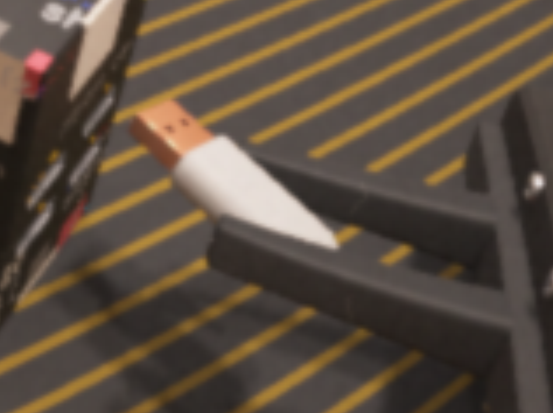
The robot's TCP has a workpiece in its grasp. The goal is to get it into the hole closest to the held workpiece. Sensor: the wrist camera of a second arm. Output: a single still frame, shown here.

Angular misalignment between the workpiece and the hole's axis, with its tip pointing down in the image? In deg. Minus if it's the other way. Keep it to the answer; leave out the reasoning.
-15.7
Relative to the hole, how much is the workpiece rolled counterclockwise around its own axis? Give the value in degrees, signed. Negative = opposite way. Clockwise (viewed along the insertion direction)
-17.0
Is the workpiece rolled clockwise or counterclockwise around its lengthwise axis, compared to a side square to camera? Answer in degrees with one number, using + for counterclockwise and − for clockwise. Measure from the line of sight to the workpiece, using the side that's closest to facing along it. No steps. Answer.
+30.1
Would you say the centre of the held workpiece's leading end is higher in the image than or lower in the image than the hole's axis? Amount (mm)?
higher, 3.0 mm
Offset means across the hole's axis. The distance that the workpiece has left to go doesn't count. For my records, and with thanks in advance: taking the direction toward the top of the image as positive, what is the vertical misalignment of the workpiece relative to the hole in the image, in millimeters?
+3.0 mm
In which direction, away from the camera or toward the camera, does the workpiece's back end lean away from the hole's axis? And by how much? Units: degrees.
toward, 7.7 deg
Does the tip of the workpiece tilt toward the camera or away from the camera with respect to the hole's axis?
away
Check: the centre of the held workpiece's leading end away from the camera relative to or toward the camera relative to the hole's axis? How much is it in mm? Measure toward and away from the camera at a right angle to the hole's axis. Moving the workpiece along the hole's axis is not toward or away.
Unclear from this view: probably between 13.0 mm toward and 1.0 mm away. A closer look or another angle would help.
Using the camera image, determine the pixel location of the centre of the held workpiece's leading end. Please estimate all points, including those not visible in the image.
[148, 114]
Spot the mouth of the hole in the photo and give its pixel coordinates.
[100, 109]
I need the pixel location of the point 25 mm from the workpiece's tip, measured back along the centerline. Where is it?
[248, 205]
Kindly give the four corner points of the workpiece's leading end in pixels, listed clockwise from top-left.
[137, 112], [171, 98], [159, 116], [125, 131]
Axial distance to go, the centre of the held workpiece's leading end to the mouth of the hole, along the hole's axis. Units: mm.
8.9 mm
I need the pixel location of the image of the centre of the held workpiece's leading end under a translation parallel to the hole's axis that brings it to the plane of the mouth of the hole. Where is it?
[105, 94]
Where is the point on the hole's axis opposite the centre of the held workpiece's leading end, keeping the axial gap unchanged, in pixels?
[143, 130]
